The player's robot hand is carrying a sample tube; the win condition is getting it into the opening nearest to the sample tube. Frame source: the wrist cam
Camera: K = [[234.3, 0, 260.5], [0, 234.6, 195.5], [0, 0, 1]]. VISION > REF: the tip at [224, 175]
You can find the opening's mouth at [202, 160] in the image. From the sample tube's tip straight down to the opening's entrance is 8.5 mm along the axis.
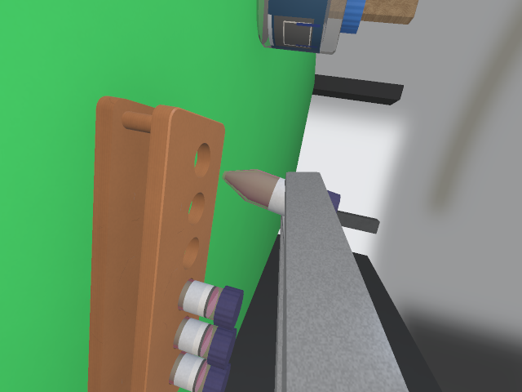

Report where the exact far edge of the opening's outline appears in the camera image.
[209, 162]
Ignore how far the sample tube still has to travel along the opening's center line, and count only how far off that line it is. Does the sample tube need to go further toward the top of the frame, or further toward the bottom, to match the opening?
Further toward the top
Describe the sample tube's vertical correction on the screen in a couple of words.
Move it up
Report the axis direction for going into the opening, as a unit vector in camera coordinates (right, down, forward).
[-0.96, -0.21, 0.16]
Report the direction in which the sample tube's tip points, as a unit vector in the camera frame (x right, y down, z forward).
[-0.92, -0.35, 0.16]
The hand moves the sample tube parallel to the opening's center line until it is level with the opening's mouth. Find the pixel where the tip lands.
[201, 170]
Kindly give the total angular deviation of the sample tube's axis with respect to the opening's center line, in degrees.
9°
